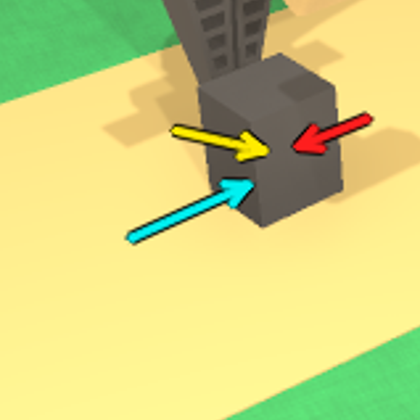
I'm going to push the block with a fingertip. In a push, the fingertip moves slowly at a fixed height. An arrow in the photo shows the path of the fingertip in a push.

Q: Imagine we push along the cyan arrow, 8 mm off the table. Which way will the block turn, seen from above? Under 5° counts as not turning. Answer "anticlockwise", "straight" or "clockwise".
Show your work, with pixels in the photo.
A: The push goes from (131, 237) to (247, 185).
In the photo, it goes mostly right.
The center of mass is at (271, 139). Projected to the push's height, it's at (275, 174).
The push's line passes through the center of mass.
Pushing right, through the center of mass, slides it with almost no turn.
Answer: straight
